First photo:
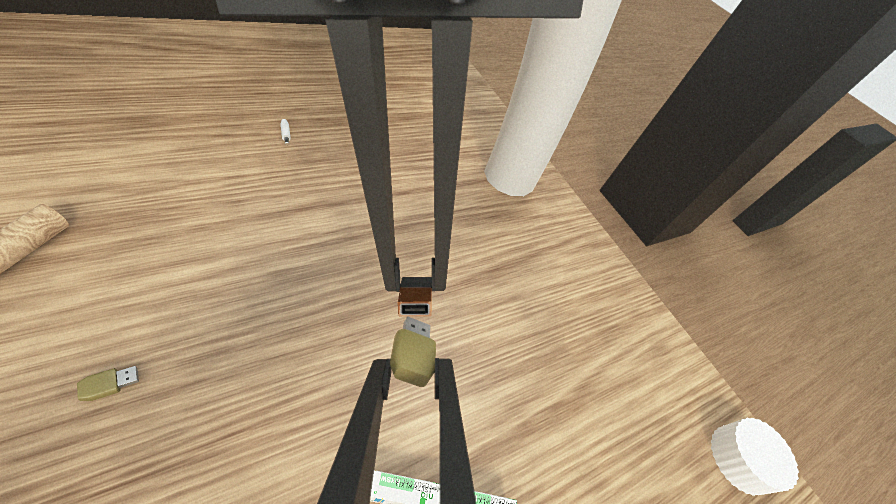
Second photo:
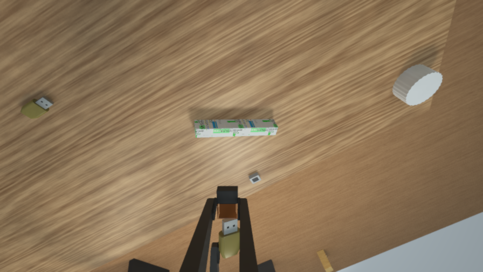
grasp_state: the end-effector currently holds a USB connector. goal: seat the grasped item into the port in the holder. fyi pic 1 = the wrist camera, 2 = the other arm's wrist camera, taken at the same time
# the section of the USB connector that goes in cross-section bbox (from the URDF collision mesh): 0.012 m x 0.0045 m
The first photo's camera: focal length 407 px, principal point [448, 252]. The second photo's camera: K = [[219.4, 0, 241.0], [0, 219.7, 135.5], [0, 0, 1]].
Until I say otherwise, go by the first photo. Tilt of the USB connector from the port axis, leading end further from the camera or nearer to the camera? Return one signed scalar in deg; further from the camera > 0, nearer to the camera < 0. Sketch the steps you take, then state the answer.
If it were straight, the USB connector would be seen about 36° from end-on
It's seen about 37° from end-on
Its back end leans 37 - 36 = 1° further from the camera, so its leading end points nearer to the camera
Answer: -1

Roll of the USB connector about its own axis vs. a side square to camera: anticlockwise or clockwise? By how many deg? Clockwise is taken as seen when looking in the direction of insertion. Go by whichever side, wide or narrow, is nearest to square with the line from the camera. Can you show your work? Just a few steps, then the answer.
Across its leading end, its midline runs from [405, 319] to [428, 328]
Square to the camera, that would run from [404, 322] to [429, 325]
So it's rolled about 19° clockwise
Answer: clockwise, 19 degrees

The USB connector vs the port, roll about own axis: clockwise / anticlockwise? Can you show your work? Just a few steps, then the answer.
Across its leading end, its midline runs from [405, 319] to [428, 328]
Matched to the port, that would run from [404, 323] to [430, 324]
So it's rolled about 25° clockwise
Answer: clockwise

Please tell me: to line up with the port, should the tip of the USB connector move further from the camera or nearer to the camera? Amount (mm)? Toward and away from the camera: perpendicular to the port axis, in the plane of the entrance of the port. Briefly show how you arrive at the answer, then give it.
The first photo: leading end at [417, 323], port at [414, 309]
The second photo: leading end at [229, 218], port at [227, 215]
Let g be the gap along the axis, d the offset away from the first photo's camera, and s the offset to the right in the first photo
s ≈ 1.7 mm
In the first photo it looks 6.7 mm out along the axis: 0.56 g + 0.83 d - 0.01 s = 6.7
In the second photo it looks 2.5 mm out along the axis: 0.82 g - 0.57 d - 0.02 s = 2.5
Solving: g = 5.9 mm, d = 4.1 mm
Answer: nearer, 4.1 mm

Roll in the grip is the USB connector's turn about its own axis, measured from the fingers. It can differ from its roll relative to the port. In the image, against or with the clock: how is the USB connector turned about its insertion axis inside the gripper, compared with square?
with the clock

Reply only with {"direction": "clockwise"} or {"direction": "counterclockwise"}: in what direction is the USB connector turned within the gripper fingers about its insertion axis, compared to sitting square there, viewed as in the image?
{"direction": "clockwise"}

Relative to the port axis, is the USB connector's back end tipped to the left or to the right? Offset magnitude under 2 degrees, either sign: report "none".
none
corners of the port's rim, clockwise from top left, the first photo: [401, 304], [428, 304], [428, 313], [401, 313]
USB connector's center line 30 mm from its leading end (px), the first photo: [412, 369]
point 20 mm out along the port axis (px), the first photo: [412, 335]
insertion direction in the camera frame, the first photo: [-0.02, -0.43, 0.90]
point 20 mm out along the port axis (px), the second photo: [228, 237]
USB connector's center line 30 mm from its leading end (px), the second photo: [229, 249]
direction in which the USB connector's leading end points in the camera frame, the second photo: [0.02, -0.96, -0.27]
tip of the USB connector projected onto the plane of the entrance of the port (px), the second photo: [229, 212]
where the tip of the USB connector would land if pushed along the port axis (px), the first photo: [417, 316]
